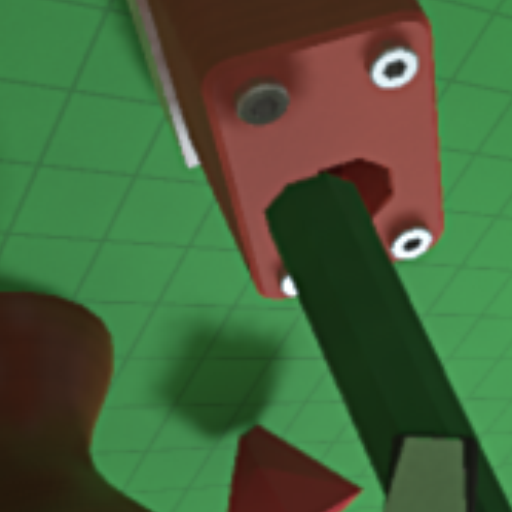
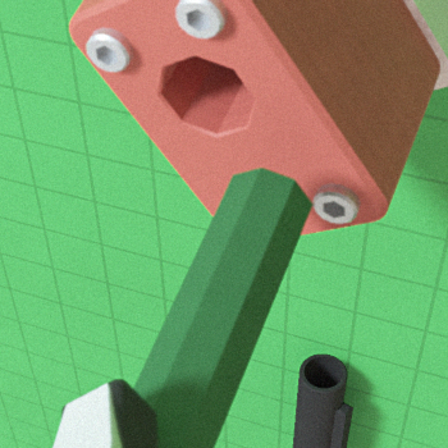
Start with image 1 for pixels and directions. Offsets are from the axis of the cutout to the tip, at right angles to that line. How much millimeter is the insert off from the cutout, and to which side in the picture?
4 mm to the left
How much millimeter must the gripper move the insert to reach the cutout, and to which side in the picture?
4 mm to the right
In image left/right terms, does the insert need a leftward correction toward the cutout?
No
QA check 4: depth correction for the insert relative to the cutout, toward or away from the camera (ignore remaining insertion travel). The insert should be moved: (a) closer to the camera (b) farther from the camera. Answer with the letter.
b
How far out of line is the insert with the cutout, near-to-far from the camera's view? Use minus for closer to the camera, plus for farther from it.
-12 mm
